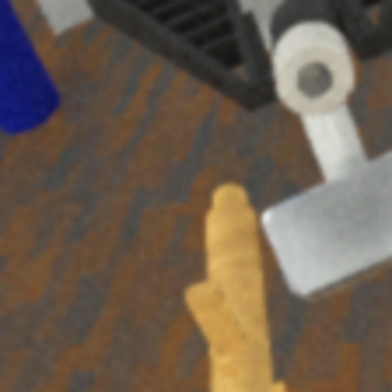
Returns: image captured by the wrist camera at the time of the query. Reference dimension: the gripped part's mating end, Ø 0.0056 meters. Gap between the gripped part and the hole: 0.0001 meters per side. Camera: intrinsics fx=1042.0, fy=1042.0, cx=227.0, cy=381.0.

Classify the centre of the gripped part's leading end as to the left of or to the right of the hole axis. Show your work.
Tip at (229, 197), hole at (315, 81)
Gap along the axis ≈ 1.6 mm
Pushed straight in, it lands at (229, 193)
Its miss has a component of 96.5 px to the left
Scale that way ≈ 6.12 px/mm
Offset = 96.5 / 6.12 = 15.8 mm
Answer: left

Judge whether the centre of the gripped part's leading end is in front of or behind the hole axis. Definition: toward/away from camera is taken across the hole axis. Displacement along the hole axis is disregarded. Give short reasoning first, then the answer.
Tip at (229, 197), hole at (315, 81)
Gap along the axis ≈ 1.6 mm
Pushed straight in, it lands at (229, 193)
Its miss has a component of 100.5 px away from the viewer
Scale that way ≈ 5.58 px/mm
Offset = 100.5 / 5.58 = 18.0 mm
Answer: behind
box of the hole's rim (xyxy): [296, 63, 333, 98]
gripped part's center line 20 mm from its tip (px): (234, 263)
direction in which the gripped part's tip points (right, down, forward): [-0.03, -0.64, 0.77]
